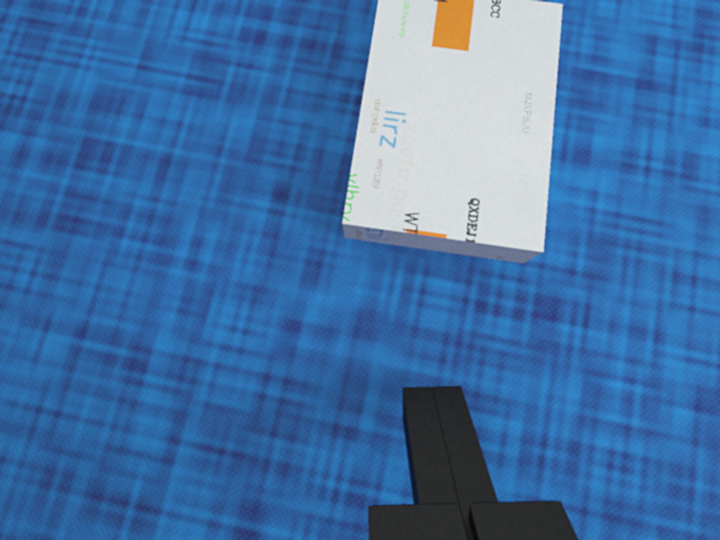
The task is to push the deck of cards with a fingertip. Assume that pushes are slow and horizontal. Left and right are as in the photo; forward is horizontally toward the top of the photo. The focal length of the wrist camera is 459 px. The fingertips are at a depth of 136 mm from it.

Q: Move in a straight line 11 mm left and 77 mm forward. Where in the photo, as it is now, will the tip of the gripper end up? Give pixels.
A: (389, 153)

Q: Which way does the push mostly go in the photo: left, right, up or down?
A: up

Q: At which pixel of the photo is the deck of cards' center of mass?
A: (452, 122)

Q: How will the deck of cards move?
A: It slides, and turns clockwise by about 15° (seen from above).

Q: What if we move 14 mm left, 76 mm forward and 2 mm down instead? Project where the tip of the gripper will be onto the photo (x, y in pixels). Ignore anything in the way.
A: (379, 158)
